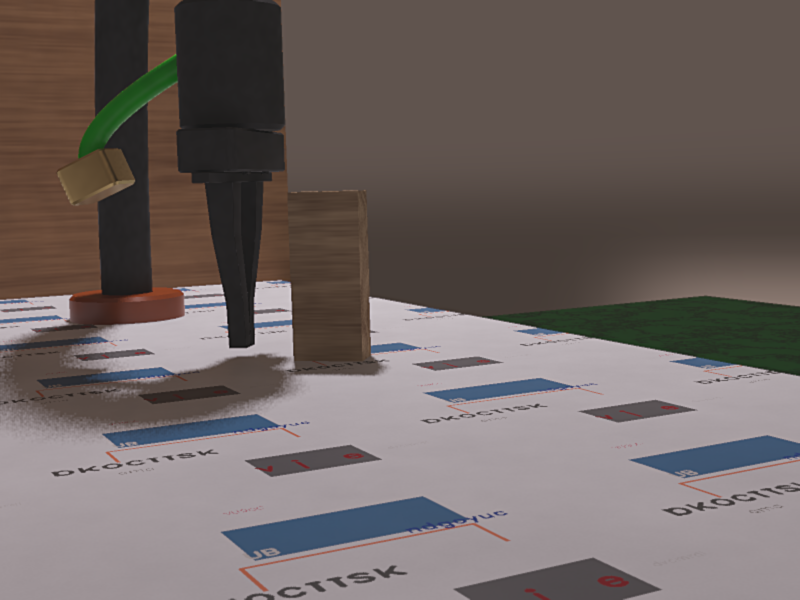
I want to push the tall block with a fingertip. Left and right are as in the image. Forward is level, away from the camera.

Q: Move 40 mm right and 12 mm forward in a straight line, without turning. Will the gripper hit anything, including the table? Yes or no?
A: Yes
